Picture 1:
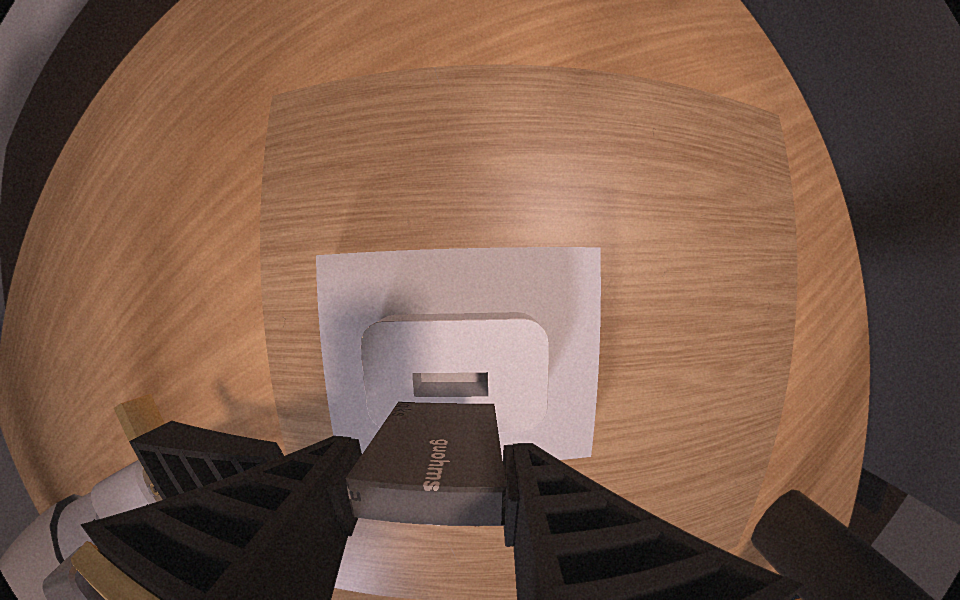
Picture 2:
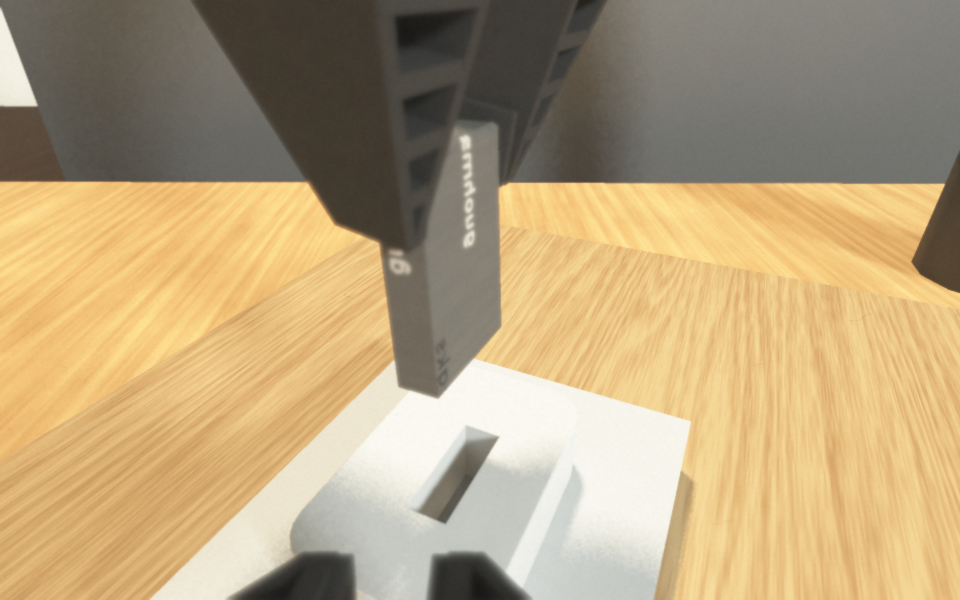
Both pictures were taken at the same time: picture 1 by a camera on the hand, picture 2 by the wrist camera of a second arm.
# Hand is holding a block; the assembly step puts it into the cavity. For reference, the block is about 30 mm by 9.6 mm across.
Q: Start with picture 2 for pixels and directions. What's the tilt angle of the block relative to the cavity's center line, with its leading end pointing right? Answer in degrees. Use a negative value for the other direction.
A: 2

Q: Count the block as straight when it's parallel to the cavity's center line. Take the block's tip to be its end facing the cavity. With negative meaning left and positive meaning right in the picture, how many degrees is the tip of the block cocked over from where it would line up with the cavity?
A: 2°

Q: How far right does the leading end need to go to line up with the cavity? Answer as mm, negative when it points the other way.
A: 0.1

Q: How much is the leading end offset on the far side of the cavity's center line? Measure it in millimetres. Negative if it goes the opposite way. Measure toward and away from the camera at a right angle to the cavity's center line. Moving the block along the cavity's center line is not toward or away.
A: 1.8

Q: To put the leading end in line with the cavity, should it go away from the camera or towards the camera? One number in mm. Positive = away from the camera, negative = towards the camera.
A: -1.8

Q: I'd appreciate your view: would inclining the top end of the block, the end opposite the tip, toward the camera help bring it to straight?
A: Yes

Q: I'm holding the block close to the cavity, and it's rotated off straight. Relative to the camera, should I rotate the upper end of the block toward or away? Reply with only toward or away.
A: toward

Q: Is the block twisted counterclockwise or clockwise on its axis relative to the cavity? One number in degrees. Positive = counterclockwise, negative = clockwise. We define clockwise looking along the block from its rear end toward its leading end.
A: -1

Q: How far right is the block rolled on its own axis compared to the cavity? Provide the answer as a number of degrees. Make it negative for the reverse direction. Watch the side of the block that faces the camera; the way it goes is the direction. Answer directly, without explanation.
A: -1
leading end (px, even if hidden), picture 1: (446, 416)
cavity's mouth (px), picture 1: (450, 385)
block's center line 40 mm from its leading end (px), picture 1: (429, 484)
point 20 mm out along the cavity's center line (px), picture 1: (445, 403)
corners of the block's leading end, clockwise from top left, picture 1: (401, 403), (491, 404), (491, 428), (402, 426)
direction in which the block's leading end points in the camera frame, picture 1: [-0.01, -0.03, 1.00]
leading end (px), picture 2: (454, 357)
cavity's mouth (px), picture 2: (456, 469)
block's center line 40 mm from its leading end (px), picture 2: (442, 182)
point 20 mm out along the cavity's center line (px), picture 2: (455, 408)
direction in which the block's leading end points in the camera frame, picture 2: [0.03, 0.88, 0.48]
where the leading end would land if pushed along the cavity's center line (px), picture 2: (456, 464)
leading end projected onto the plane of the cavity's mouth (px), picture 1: (453, 382)

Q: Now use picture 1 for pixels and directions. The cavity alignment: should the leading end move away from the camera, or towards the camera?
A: away

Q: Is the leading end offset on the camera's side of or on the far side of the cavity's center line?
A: camera's side
